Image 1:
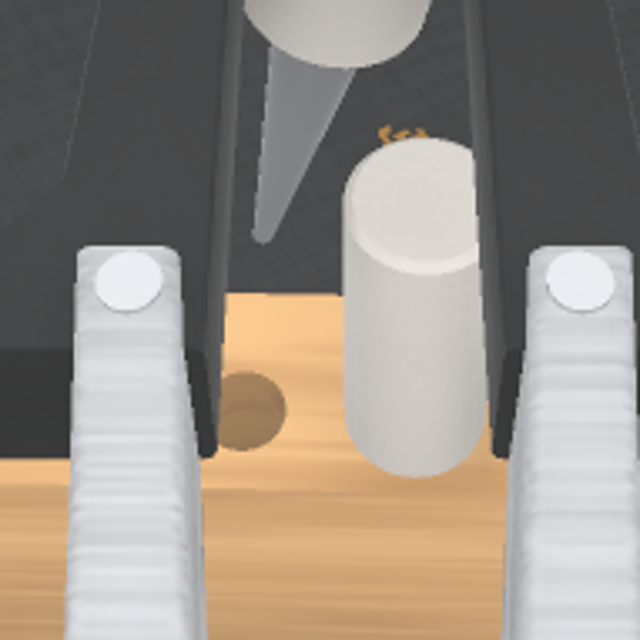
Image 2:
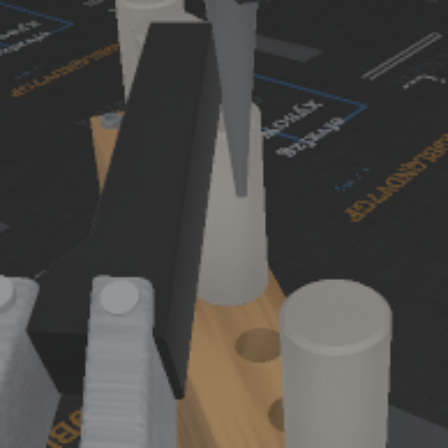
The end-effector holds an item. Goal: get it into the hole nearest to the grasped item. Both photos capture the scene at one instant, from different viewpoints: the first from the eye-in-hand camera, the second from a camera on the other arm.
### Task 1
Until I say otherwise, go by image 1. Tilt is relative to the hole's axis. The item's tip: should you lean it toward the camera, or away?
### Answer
toward

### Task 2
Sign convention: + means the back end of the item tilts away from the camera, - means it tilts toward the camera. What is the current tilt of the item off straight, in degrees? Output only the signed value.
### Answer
-4

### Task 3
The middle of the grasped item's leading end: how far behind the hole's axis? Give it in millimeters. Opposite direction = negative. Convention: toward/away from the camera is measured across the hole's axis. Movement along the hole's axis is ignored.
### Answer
0.4

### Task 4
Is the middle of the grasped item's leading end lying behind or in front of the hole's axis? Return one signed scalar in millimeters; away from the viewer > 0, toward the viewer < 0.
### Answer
0.4
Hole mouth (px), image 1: x=243, y=410
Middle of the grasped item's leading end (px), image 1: x=262, y=235
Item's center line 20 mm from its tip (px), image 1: x=290, y=136
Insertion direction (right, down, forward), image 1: [0.00, 0.71, 0.70]
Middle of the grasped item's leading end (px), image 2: x=241, y=195
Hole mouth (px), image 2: x=260, y=344
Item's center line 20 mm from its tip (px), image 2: x=236, y=101
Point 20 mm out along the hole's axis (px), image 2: x=255, y=275
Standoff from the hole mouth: 38.2 mm
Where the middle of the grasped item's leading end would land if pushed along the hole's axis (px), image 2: x=250, y=334
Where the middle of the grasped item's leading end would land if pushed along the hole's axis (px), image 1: x=273, y=405
